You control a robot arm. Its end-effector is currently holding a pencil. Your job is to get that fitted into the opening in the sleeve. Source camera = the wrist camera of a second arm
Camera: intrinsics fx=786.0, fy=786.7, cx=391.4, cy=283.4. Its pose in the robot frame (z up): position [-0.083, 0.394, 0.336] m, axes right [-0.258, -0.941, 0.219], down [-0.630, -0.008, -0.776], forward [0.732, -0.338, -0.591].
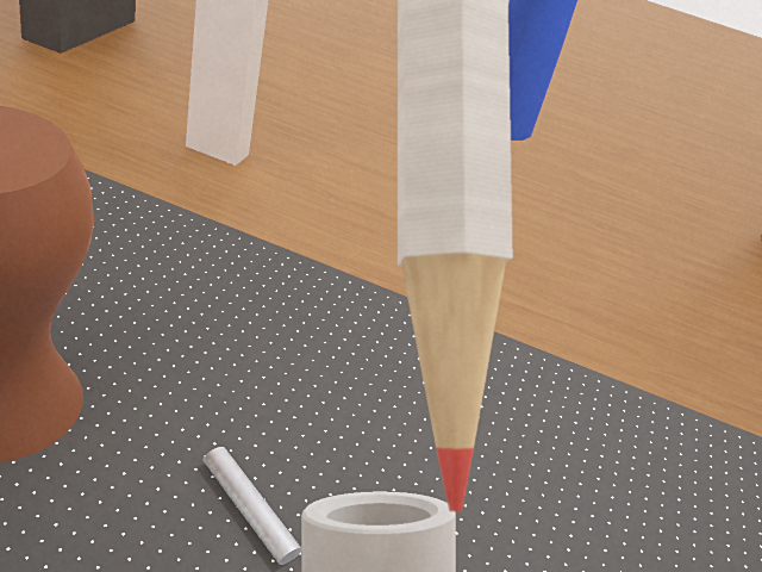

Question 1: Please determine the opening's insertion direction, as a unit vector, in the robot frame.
[-0.65, 0.00, -0.76]
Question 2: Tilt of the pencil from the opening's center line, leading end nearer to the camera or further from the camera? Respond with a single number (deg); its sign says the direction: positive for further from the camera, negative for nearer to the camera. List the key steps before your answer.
Leading end at (455, 511)
30 mm back along its center line: (452, 140)
If it were straight, that would be at (453, 130)
The difference has a component of 8.4 px further from the camera
At about 2.77 px/mm, that's 8.4 / 2.77 = 3.0 mm
Its rear end leans asin(3.0 / 30) = 6° that way, so its leading end points nearer to the camera
So: -6
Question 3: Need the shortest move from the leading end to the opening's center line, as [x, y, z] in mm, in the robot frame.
[35.2, -9.4, -30.2]
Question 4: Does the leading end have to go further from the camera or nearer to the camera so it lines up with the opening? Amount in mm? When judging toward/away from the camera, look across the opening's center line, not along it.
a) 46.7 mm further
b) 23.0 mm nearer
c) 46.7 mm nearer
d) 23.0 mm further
a
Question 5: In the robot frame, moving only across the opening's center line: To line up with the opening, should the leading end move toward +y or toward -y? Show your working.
Move to the right ≈ -7.6 mm, along [-0.27, -0.93, 0.23]
Move further from the camera ≈ 46.7 mm, along [0.71, -0.35, -0.61]
y: -7.6 × -0.93 + 46.7 × -0.35 = -9.3 mm
So: -y
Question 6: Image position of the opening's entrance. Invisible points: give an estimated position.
(378, 509)
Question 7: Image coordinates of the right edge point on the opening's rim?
(431, 509)
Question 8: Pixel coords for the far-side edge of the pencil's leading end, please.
(455, 510)
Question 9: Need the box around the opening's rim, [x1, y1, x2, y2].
[326, 496, 431, 523]
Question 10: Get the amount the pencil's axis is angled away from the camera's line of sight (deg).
81°
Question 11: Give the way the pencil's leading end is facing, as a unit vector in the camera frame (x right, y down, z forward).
[0.00, 0.99, -0.13]
